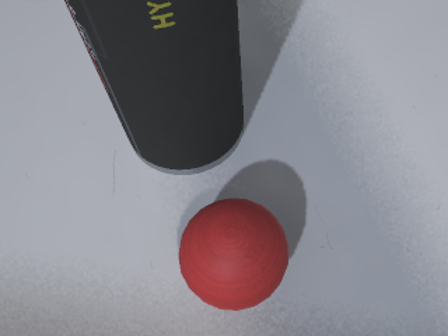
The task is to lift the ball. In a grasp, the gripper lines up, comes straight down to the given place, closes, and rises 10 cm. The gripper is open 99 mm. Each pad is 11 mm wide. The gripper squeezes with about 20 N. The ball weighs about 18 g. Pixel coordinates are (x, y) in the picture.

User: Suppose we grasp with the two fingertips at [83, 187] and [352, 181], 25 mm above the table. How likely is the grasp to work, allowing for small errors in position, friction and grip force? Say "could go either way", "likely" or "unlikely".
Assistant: unlikely
